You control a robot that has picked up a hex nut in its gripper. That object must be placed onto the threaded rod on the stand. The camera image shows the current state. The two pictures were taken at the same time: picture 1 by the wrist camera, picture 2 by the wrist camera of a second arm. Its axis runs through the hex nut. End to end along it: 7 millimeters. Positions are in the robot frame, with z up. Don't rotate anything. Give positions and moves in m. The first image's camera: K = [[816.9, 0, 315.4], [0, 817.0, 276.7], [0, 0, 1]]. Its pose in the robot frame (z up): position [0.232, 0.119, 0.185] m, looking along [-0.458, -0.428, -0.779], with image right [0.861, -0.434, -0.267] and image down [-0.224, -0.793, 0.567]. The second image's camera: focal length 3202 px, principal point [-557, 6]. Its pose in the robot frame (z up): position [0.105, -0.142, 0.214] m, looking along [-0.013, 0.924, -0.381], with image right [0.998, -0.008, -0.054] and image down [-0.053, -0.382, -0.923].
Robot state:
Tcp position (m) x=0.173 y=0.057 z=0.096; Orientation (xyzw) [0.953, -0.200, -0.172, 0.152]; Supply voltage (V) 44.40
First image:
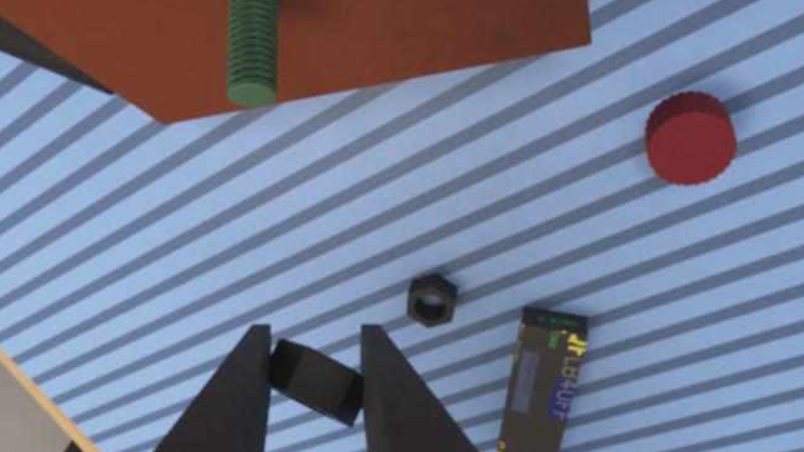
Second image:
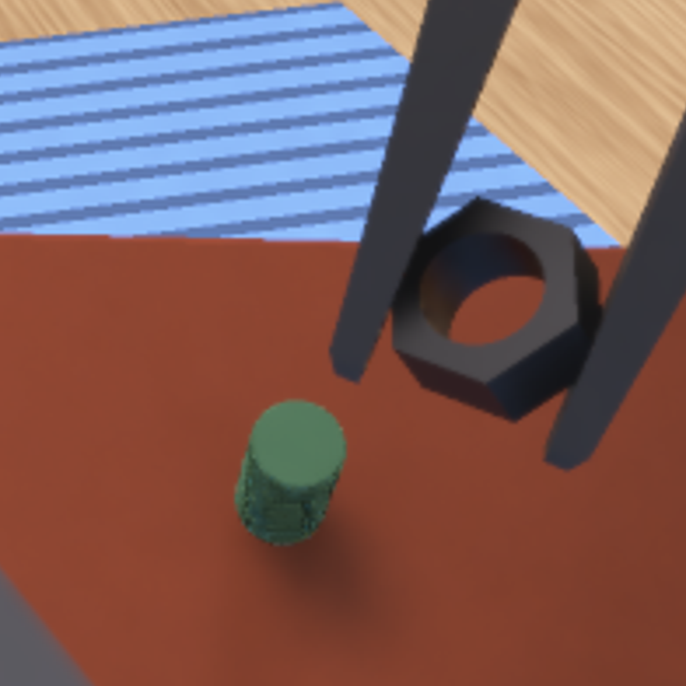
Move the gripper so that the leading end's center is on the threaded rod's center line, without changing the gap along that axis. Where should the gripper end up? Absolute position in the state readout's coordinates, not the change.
x=0.163 y=0.061 z=0.098
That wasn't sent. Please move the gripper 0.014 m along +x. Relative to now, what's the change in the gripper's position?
x=0.014 y=0.000 z=0.000
